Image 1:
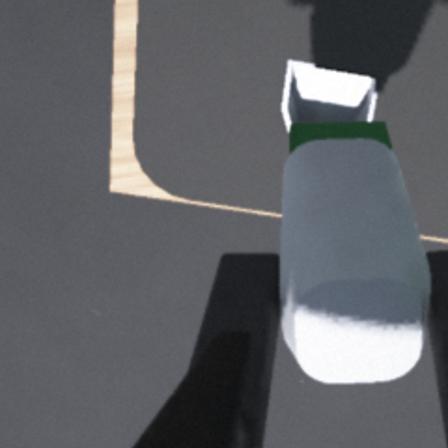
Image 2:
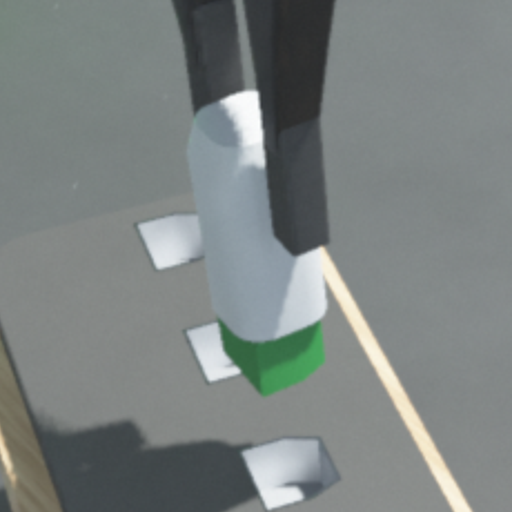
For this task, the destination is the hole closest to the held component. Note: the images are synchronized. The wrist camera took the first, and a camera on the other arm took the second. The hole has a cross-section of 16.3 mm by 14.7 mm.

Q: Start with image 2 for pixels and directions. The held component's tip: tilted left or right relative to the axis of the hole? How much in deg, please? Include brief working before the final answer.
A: Tip at (277,361)
50 mm back along its center line: (244,120)
If it were straight, that would be at (249,130)
The difference has a component of 4.3 px left
At about 6.24 px/mm, that's 4.3 / 6.24 = 0.7 mm
Its back end leans asin(0.7 / 50) = 1° that way, so its tip points right
Final answer: 1 degree right

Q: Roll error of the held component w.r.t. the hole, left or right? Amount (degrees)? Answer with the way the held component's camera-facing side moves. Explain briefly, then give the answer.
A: Across its tip, its midline runs from (242,375) to (310,346)
Matched to the hole, that would run from (240,371) to (313,350)
So it's rolled about 10° right
Final answer: 10 degrees right

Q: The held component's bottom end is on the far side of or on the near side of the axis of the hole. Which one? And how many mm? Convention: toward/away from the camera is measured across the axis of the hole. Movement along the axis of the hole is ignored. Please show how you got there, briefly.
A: Image 2: tip at (277,361), hole at (291,469)
Image 1: tip at (338,161), hole at (328,108)
Let g be the gap along the axis, d the offset away from image 2's camera, and s the offset to the right in image 2
s ≈ -0.2 mm
In image 2 it looks 19.8 mm out along the axis: 0.7 g + 0.72 d = 19.8
In image 1 it looks 2.3 mm across the axis (right is positive): 0.95 d - 0.33 s = 2.3
Solving: g = 25.9 mm, d = 2.4 mm
Final answer: 2.4 mm to the far side

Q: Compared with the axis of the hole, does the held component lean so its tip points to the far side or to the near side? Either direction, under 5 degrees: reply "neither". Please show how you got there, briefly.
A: If it were straight, the held component would be seen about 48° from end-on
It's seen about 51° from end-on
Its back end leans 51 - 48 = 3° to the far side, so its tip points to the near side
Final answer: neither
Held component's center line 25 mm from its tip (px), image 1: (346,229)
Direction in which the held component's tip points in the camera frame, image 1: [-0.07, -0.49, 0.87]
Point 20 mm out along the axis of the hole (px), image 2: (282,393)
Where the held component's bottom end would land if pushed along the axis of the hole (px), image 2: (288,460)
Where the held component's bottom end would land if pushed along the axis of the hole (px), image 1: (339,111)
